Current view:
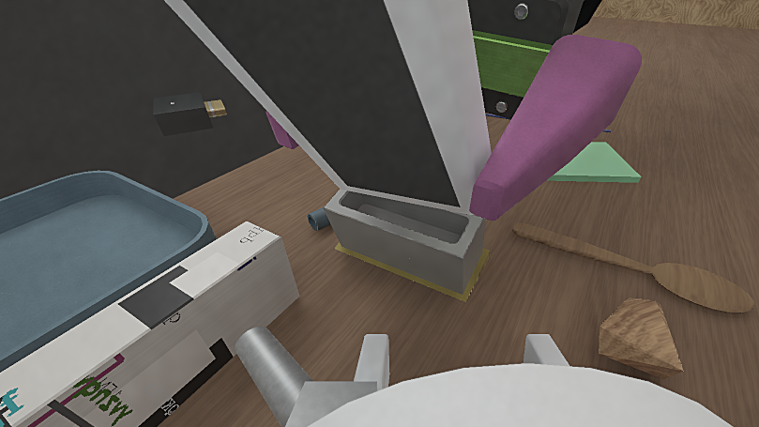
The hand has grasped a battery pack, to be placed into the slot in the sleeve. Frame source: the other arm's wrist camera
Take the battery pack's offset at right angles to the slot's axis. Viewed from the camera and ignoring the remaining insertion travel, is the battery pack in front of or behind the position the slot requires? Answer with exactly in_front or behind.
in_front
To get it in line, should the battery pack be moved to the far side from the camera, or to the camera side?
To the far side from the camera, 13.6 mm.
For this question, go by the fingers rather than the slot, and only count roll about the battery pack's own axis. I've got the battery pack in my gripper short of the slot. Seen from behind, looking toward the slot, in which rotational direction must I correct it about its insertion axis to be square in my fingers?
Clockwise
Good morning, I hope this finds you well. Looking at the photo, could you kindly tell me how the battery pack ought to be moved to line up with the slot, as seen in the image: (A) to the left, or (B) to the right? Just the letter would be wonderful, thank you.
A
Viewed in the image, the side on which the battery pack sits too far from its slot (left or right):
Right
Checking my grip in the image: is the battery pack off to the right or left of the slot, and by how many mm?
Right, 5.8 mm
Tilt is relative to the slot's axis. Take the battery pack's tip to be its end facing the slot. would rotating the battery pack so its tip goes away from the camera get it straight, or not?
no
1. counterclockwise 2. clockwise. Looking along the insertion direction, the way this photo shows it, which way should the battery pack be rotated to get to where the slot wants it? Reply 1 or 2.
2
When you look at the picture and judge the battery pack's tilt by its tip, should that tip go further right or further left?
The tip should go further left.
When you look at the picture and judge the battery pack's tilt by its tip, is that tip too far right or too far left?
The tip is too far right.
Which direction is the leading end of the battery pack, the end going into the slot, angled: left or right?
right
